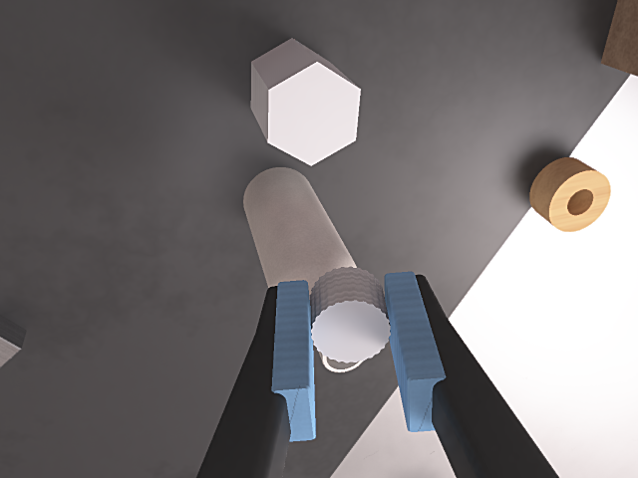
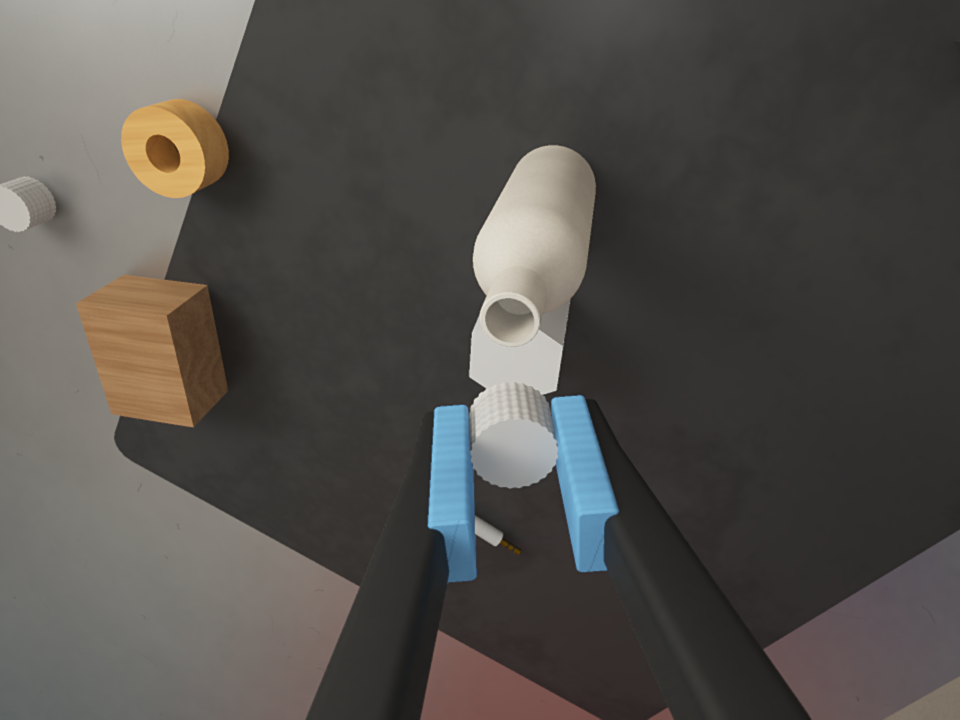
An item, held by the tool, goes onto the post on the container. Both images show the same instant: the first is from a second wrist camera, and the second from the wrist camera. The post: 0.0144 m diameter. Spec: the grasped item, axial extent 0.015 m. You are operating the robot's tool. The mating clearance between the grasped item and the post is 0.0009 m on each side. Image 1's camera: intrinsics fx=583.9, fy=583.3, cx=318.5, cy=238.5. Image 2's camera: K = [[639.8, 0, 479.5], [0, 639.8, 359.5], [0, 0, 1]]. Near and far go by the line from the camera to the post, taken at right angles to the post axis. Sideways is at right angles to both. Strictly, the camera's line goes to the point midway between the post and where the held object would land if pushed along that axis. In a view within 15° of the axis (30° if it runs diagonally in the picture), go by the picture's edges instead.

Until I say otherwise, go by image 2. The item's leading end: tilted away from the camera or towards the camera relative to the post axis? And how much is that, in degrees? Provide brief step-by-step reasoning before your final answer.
Leading end at [509, 416]
10 mm back along its center line: [512, 441]
If it were straight, that would be at [503, 440]
The difference has a component of 1.8 px towards the camera
At about 3.33 px/mm, that's 1.8 / 3.33 = 0.5 mm
Its back end leans asin(0.5 / 10) = 3° that way, so its leading end points away from the camera
Answer: 3° away

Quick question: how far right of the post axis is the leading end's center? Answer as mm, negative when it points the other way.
+6.4

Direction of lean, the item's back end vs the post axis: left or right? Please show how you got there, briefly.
Leading end at [509, 416]
10 mm back along its center line: [512, 441]
If it were straight, that would be at [503, 440]
The difference has a component of 8.9 px right
At about 4.26 px/mm, that's 8.9 / 4.26 = 2.1 mm
Its back end leans asin(2.1 / 10) = 12° that way, so its leading end points left
Answer: Right

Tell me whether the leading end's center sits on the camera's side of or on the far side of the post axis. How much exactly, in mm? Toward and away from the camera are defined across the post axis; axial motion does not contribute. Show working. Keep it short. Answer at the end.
Image 2: leading end at [509, 416], post at [509, 320]
Image 1: leading end at [346, 297], post at [345, 354]
Let g be the gap along the axis, d the offset away from image 2's camera, and s the offset to the right in image 2
s ≈ 6.4 mm
In image 2 it looks 22.5 mm out along the axis: 0.48 g + 0.88 d - 0.04 s = 22.5
In image 1 it looks -13.9 mm out along the axis: 0.69 g - 0.62 d - 0.37 s = -13.9
Solving: g = 4.4 mm, d = 23.5 mm
Answer: 23.5 mm to the far side

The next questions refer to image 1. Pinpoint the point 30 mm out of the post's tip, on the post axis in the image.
[377, 429]

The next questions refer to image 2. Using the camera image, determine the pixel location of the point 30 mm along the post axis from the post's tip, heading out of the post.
[486, 390]

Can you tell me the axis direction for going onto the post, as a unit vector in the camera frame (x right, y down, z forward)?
[0.19, -0.51, 0.84]

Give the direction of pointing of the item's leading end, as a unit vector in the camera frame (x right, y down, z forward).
[-0.03, -0.51, 0.86]

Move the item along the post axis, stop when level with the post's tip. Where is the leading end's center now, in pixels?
[512, 406]

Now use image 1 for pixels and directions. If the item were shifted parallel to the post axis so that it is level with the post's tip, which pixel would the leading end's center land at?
[342, 288]
